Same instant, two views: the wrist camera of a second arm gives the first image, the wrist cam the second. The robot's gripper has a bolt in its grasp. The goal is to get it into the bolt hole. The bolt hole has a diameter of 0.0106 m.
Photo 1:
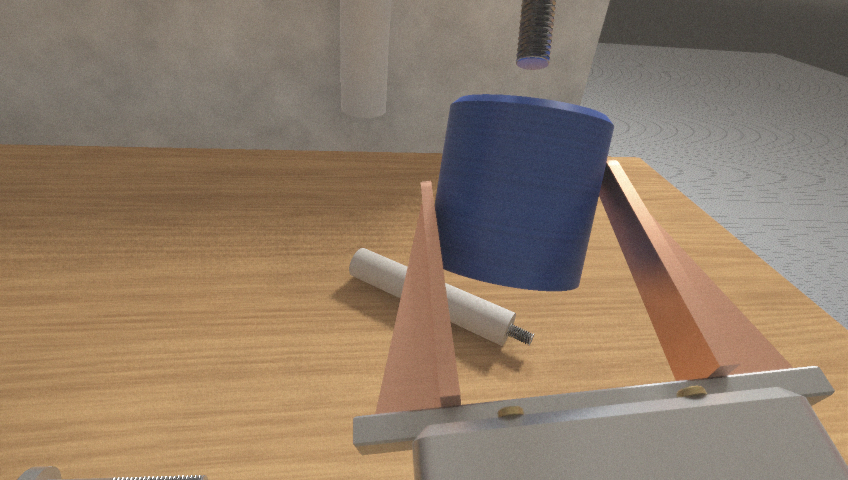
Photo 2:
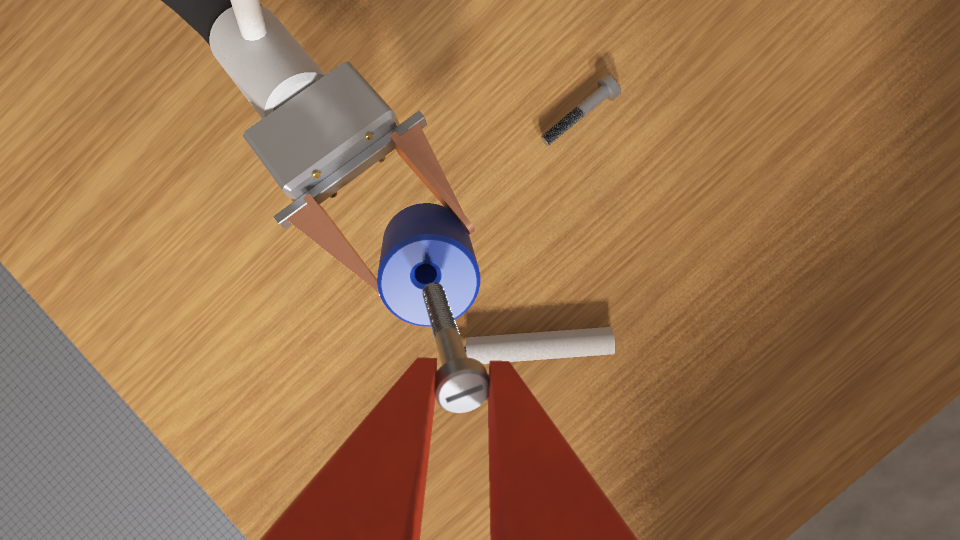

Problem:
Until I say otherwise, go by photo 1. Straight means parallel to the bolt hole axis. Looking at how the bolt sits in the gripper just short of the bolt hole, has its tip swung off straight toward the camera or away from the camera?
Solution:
Its tip has swung 7° toward the camera.

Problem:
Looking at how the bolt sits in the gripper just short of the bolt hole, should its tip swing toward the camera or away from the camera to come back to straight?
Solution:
Its tip should swing 7° away from the camera.

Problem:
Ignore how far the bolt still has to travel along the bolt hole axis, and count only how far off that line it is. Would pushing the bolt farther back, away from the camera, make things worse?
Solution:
Yes

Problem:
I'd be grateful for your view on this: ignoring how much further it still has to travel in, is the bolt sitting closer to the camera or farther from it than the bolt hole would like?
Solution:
farther
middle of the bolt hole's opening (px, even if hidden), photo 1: [531, 107]
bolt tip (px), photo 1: [532, 64]
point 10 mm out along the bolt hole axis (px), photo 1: [537, 72]
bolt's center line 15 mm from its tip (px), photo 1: [537, 12]
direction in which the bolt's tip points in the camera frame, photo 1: [-0.09, 0.99, 0.04]
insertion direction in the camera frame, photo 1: [-0.15, 0.97, 0.17]
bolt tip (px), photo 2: [432, 291]
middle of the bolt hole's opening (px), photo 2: [425, 275]
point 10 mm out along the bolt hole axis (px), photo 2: [426, 285]
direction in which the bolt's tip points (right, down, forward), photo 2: [-0.24, -0.48, 0.84]
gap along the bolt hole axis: 12.6 mm
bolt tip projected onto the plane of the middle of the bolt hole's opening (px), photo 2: [431, 279]
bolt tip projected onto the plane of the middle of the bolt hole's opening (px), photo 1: [524, 108]

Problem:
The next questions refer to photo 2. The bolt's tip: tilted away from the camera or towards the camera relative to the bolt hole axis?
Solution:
towards

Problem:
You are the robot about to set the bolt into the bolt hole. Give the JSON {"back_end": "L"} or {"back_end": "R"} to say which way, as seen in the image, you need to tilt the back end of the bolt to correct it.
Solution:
{"back_end": "L"}

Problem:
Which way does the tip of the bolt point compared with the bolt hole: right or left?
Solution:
Left
